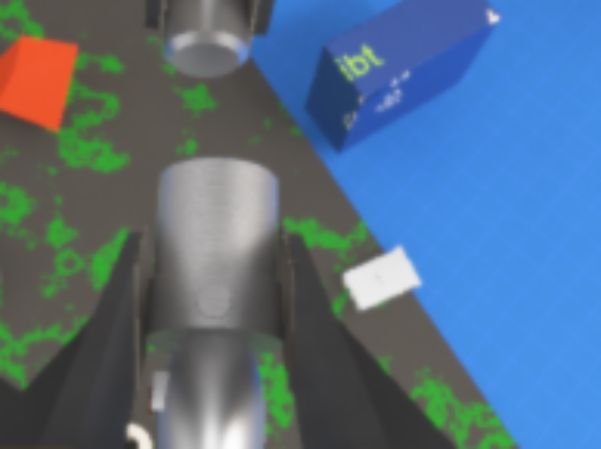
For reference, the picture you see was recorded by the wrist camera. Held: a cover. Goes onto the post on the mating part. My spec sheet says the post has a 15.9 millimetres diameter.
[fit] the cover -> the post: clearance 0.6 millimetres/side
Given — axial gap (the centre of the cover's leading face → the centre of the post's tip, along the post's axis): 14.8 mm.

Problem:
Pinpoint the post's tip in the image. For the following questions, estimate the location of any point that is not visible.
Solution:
(205,60)
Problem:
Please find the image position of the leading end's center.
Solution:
(218,181)
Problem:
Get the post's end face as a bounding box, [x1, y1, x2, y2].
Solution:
[171, 42, 239, 77]
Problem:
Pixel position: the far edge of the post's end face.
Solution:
(206,77)
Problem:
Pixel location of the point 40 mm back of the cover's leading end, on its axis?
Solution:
(212,385)
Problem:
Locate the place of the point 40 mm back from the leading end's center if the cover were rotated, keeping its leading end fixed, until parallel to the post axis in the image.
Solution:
(218,386)
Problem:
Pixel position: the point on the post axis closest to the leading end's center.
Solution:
(205,132)
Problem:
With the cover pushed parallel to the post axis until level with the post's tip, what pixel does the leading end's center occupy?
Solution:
(218,115)
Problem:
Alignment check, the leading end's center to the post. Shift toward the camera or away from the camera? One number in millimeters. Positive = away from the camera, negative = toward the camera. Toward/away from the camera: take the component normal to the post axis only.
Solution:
-22.8
